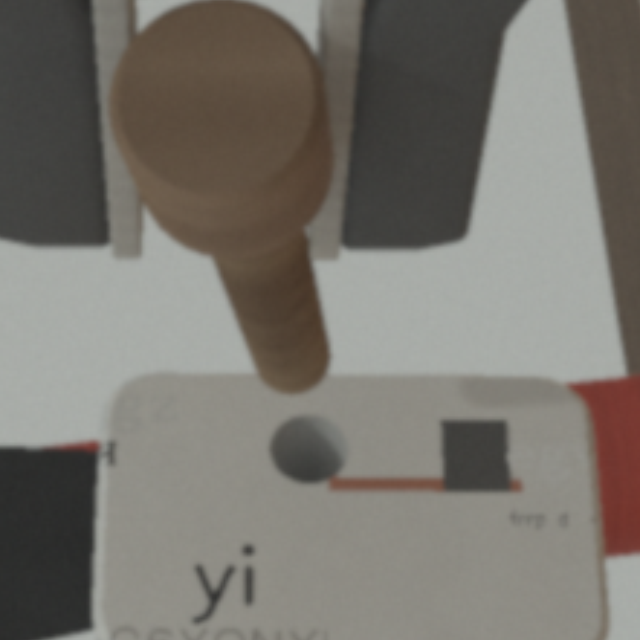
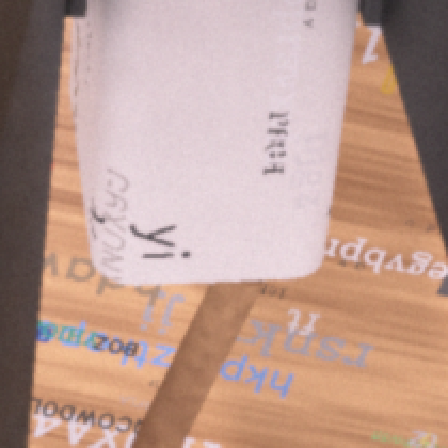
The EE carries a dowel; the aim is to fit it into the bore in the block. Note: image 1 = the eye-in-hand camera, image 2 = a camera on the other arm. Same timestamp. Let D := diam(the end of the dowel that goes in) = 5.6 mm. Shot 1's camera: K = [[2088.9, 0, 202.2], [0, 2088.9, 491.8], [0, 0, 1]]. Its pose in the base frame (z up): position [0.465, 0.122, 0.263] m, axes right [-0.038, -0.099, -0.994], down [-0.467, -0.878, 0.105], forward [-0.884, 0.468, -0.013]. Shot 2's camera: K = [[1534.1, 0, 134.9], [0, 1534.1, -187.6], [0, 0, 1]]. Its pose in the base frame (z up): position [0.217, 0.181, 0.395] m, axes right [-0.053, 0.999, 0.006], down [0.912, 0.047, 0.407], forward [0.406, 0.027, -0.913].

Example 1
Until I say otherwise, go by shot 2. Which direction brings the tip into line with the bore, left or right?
left
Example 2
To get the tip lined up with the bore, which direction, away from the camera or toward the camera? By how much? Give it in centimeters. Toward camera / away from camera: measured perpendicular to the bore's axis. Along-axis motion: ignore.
away, 0.13 cm
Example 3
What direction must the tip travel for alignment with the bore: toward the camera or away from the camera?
away
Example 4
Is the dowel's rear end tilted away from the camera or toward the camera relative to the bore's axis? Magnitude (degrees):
toward, 11 deg
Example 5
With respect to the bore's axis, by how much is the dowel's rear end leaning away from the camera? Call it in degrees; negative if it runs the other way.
-11
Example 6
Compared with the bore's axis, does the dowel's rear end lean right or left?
left
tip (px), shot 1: [292, 356]
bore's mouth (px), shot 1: [309, 449]
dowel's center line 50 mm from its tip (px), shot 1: [229, 145]
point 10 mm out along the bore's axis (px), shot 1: [314, 381]
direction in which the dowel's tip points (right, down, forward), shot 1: [0.10, 0.14, 0.98]
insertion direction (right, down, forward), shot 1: [0.00, 0.47, 0.88]
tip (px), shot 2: [243, 270]
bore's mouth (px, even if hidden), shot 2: [238, 184]
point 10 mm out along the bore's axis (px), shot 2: [231, 252]
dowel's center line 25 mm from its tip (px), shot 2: [161, 435]
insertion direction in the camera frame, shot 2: [0.05, -0.90, -0.44]
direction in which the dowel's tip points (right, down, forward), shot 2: [0.38, -0.88, -0.28]
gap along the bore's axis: 1.13 cm
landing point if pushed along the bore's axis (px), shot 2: [252, 193]
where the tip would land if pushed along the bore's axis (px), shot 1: [287, 434]
